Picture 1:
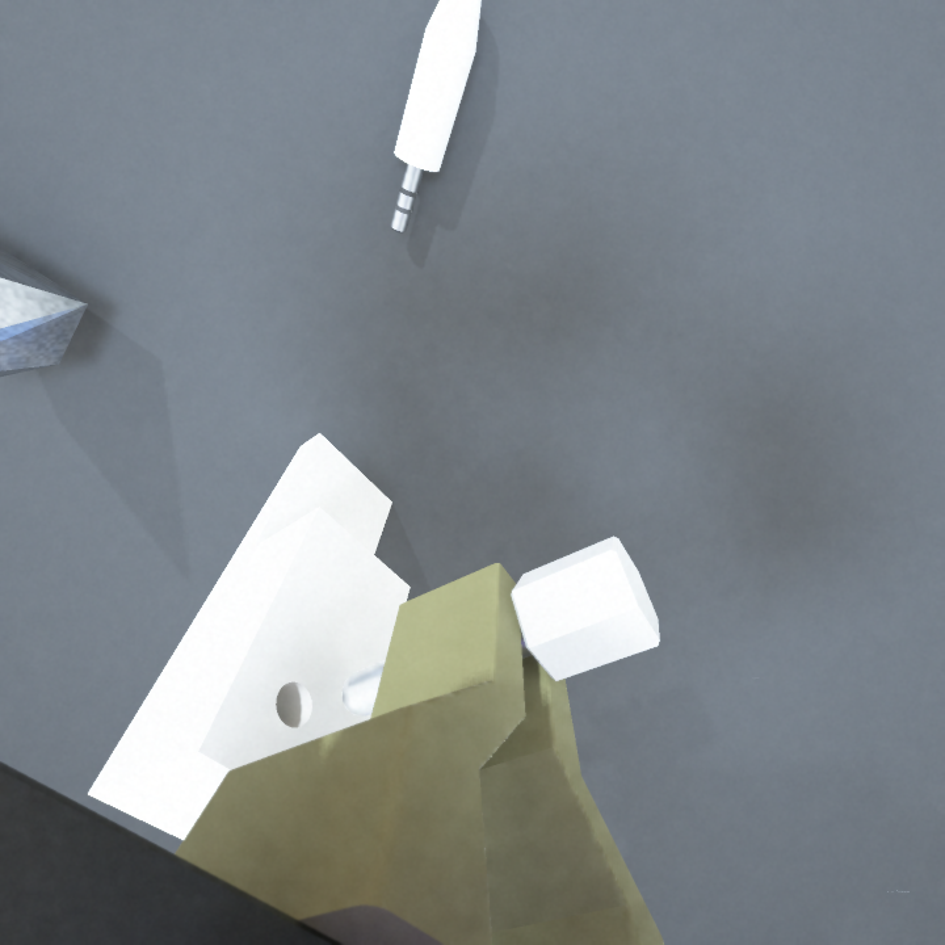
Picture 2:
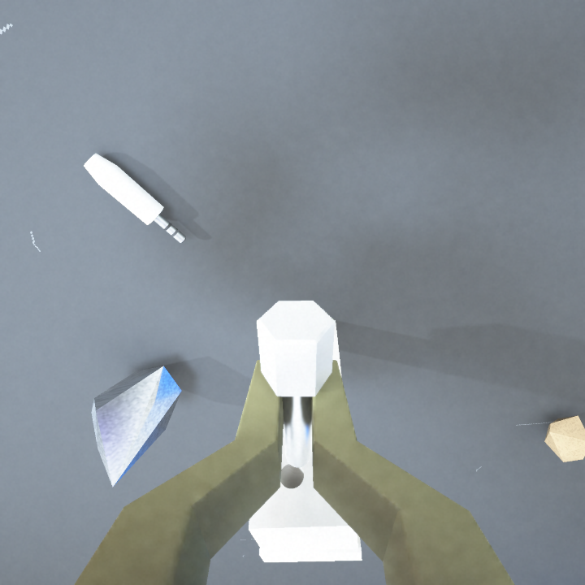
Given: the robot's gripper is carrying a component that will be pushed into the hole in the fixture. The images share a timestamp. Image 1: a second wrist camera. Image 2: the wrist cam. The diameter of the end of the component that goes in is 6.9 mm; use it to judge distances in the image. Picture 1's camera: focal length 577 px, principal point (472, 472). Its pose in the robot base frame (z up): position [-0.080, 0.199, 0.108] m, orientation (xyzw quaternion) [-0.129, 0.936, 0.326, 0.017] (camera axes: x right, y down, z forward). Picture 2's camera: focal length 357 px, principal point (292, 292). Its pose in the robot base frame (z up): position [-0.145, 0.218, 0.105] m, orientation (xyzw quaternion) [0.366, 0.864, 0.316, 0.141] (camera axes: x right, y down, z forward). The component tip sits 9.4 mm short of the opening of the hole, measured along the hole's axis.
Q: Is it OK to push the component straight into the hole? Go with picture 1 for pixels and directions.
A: No. Tilt the component's back end 9° towards the camera, pivoting on its tip. Shift the component 2.1 mm up in the image and 2.2 mm towards the camera. Then guide it straight in.
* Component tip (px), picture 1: (346, 699)
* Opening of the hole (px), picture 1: (294, 704)
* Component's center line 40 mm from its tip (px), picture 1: (576, 610)
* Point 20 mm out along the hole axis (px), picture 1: (381, 670)
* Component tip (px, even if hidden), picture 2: (298, 460)
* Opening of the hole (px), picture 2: (291, 475)
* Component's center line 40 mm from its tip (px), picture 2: (296, 352)
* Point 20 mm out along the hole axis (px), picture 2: (281, 442)
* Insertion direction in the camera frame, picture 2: [0.13, 0.76, 0.64]
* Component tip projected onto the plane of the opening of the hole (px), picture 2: (302, 475)
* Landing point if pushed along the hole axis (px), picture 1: (308, 713)
